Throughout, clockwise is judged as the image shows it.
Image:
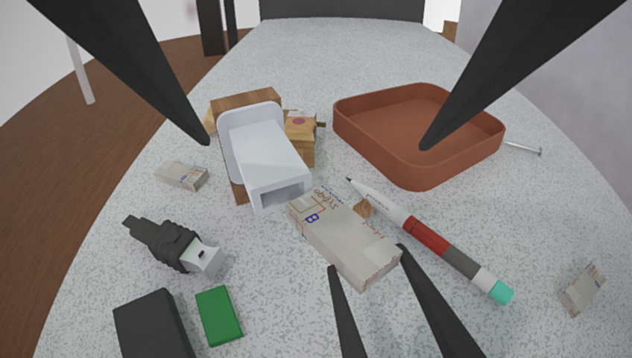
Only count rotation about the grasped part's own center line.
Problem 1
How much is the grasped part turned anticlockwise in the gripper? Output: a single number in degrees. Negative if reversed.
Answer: -9
